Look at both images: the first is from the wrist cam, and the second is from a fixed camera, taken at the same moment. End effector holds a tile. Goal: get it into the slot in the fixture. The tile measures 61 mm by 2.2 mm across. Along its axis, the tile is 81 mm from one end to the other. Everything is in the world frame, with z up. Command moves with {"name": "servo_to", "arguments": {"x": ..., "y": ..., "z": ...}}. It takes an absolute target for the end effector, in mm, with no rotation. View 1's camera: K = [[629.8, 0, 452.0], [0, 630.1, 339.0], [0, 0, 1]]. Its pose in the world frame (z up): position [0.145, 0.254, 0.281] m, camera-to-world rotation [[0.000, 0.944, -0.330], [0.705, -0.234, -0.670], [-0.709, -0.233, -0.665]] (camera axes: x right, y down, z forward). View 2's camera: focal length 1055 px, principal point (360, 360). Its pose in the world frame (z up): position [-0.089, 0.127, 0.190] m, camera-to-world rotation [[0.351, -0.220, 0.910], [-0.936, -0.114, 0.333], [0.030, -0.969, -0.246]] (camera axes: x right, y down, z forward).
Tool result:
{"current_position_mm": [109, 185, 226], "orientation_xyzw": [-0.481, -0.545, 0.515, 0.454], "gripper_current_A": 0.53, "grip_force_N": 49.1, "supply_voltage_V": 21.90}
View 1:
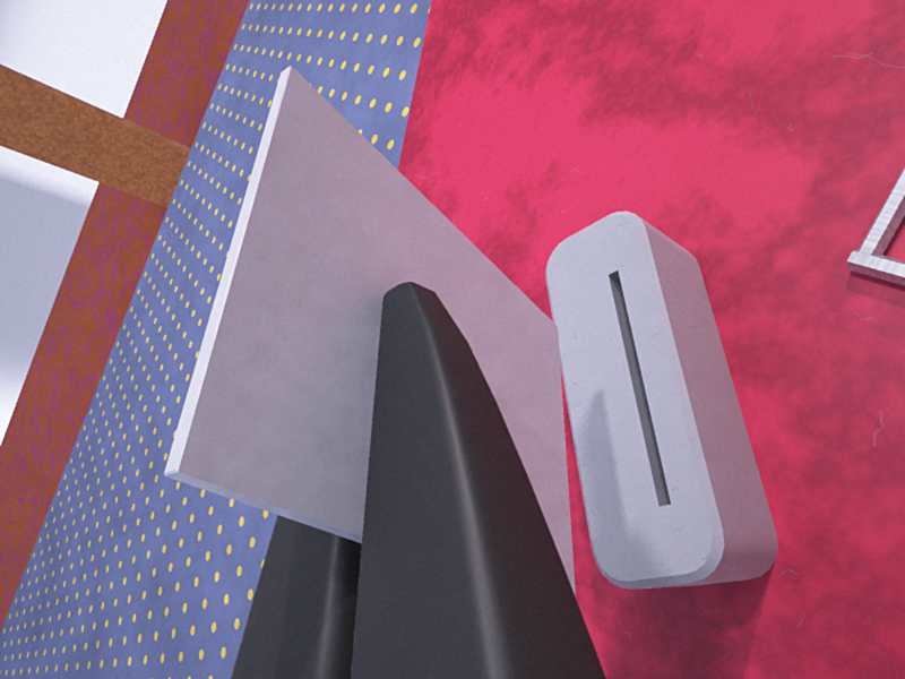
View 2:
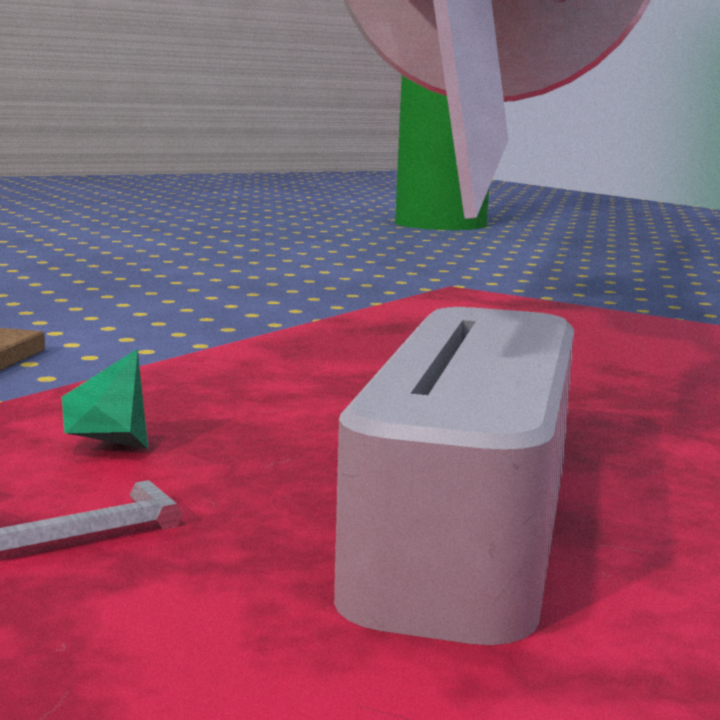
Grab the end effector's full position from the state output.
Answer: [109, 185, 226]
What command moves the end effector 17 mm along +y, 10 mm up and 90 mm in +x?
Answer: {"name": "servo_to", "arguments": {"x": 199, "y": 202, "z": 236}}
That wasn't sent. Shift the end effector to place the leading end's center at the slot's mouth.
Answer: {"name": "servo_to", "arguments": {"x": 87, "y": 186, "z": 194}}
